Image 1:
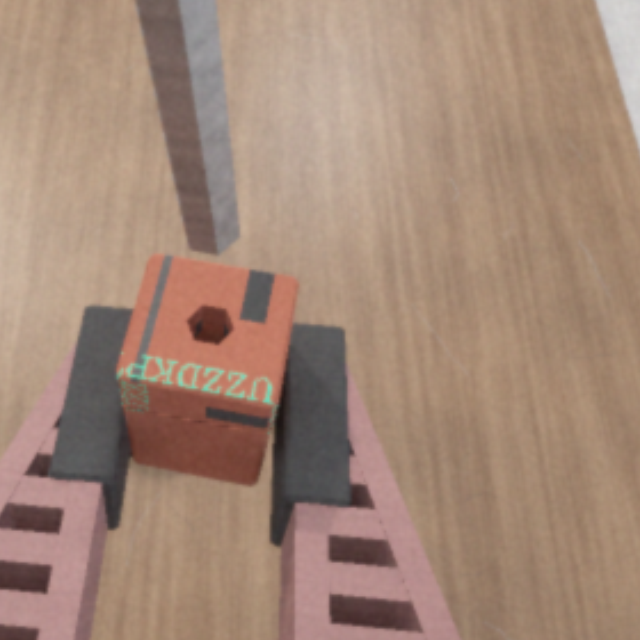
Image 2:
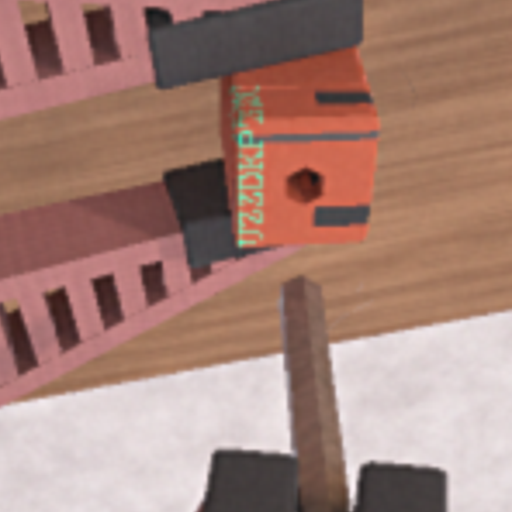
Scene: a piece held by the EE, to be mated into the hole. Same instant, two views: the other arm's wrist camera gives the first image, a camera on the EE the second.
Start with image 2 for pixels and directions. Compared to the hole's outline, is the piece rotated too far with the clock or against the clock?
with
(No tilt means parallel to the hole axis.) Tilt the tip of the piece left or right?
Left
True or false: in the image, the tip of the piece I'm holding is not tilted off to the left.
True
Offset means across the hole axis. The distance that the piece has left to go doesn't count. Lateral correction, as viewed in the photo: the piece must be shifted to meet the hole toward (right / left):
Right
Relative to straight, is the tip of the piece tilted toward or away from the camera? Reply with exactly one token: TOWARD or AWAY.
AWAY
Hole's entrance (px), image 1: (210, 324)
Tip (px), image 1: (211, 233)
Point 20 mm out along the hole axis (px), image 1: (217, 190)
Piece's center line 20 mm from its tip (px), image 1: (176, 16)
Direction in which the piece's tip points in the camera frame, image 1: [0.14, 0.39, 0.91]
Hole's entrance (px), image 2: (305, 186)
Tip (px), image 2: (299, 293)
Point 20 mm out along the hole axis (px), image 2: (329, 300)
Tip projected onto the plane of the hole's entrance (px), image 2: (279, 188)
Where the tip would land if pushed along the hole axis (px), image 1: (206, 348)
